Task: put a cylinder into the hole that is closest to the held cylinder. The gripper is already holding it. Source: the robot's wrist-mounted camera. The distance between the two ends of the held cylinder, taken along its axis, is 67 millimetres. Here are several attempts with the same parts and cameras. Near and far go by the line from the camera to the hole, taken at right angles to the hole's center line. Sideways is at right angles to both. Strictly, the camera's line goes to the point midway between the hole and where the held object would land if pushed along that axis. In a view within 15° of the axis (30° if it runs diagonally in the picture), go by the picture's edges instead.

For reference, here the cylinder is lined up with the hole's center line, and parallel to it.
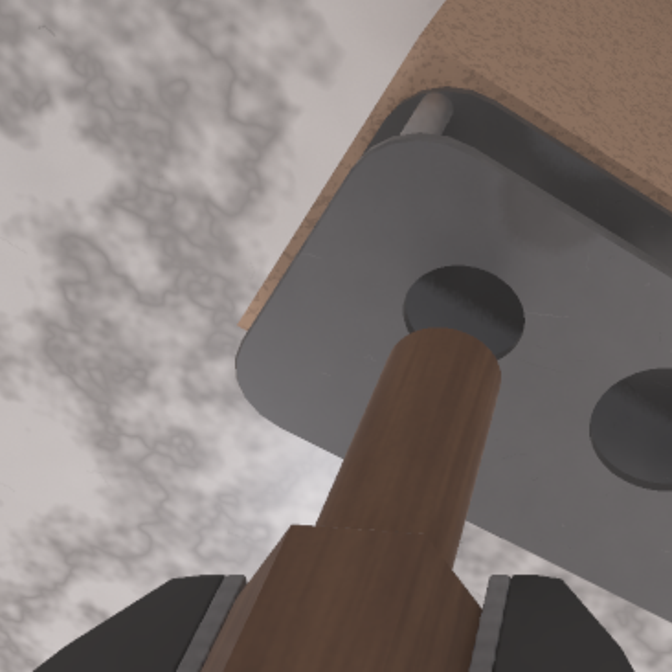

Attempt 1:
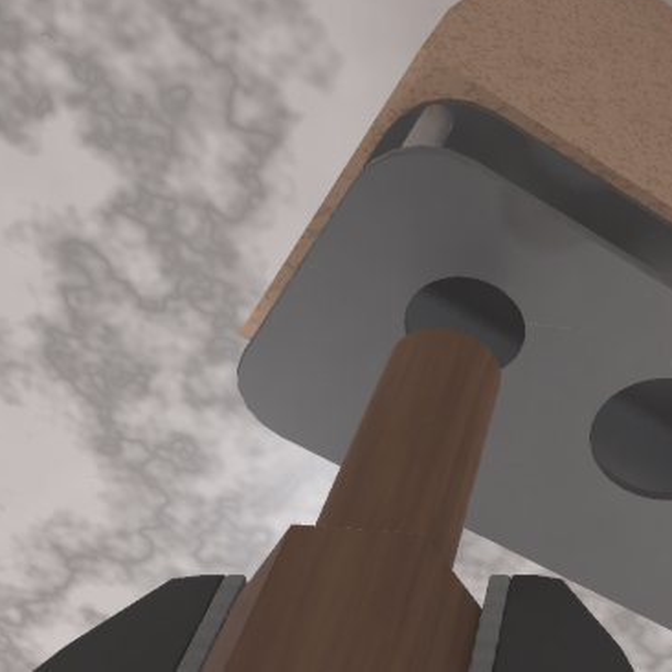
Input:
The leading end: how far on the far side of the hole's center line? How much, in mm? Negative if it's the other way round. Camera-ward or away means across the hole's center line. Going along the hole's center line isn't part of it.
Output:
-1.7
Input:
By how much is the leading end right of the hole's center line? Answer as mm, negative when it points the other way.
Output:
-0.6
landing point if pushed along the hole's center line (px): (463, 317)

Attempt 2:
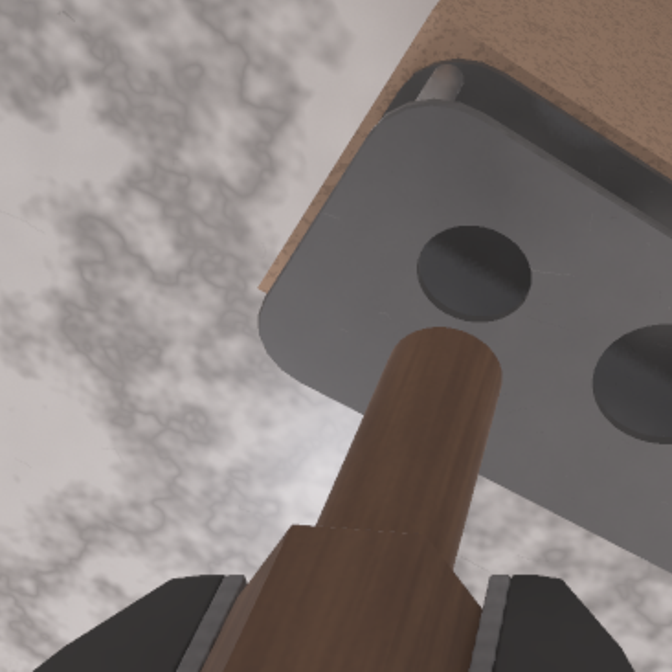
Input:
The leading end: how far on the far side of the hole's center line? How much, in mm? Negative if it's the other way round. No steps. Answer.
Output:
0.4
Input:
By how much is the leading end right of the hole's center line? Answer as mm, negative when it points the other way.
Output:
0.8
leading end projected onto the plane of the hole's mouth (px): (478, 278)

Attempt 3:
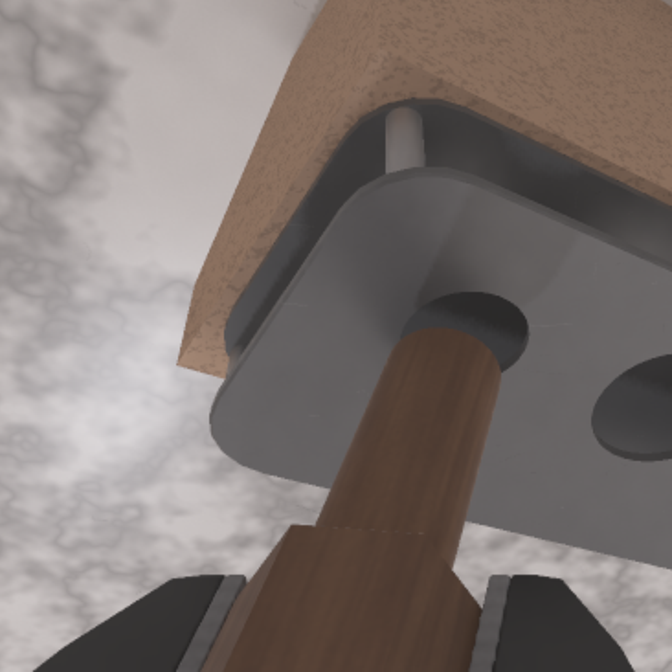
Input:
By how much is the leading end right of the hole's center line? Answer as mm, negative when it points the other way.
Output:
-2.9
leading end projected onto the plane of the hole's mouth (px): (445, 342)

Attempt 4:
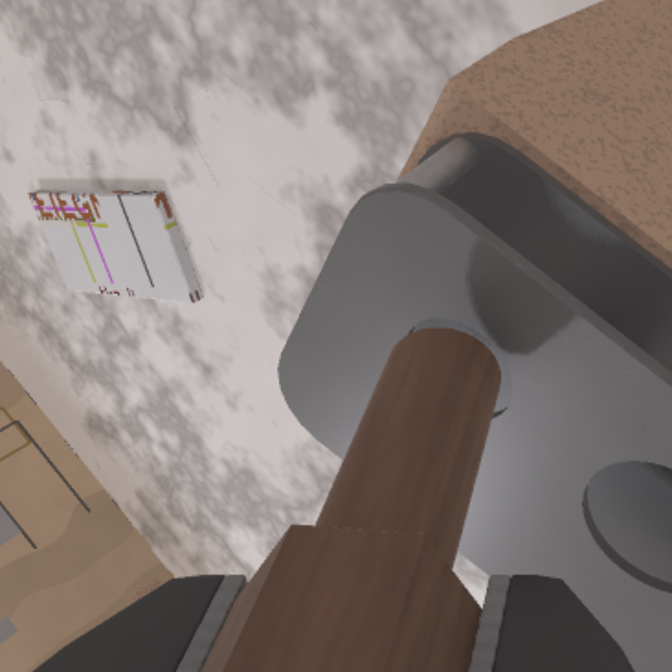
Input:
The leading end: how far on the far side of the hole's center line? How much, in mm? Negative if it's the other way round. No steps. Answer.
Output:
-5.2
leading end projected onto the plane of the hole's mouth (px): (466, 346)

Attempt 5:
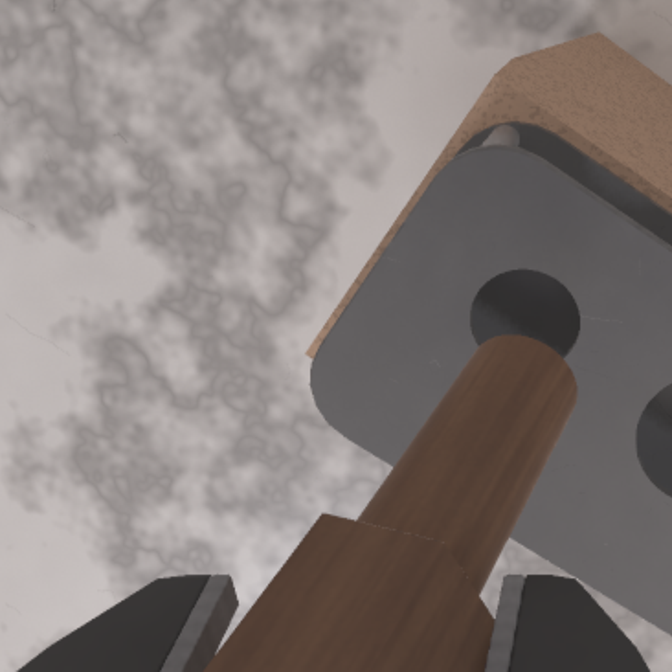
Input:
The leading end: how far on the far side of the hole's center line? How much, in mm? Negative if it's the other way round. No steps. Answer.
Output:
-4.4
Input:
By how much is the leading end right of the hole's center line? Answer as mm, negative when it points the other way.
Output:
3.1
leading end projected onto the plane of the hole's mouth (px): (551, 303)

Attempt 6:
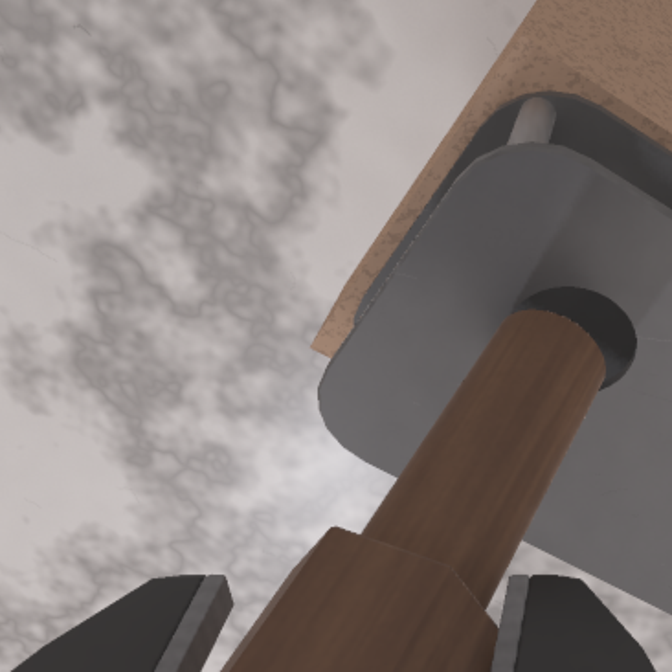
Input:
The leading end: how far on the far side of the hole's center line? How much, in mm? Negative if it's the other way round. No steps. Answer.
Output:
-0.6
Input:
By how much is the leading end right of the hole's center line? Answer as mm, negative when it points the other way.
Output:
-1.9
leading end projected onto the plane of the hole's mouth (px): (557, 336)

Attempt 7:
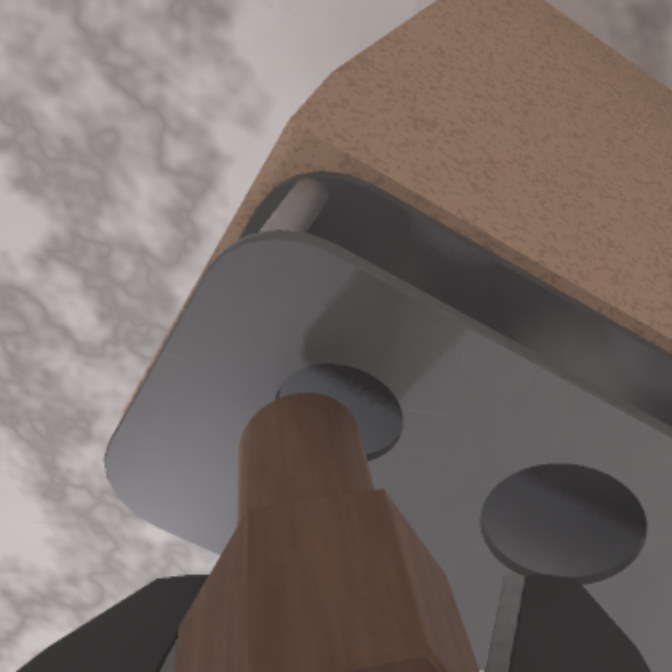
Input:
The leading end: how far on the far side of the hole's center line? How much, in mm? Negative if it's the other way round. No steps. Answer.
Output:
3.1
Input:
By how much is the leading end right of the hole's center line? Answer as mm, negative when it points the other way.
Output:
-3.2
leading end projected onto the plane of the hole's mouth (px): (310, 422)
